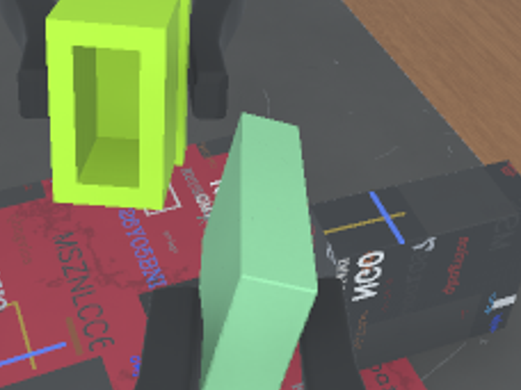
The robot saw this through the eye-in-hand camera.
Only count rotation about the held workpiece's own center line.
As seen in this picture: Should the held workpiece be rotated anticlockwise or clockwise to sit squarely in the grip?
anticlockwise

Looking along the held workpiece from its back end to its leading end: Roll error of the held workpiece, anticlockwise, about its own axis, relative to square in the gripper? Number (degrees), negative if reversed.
-19
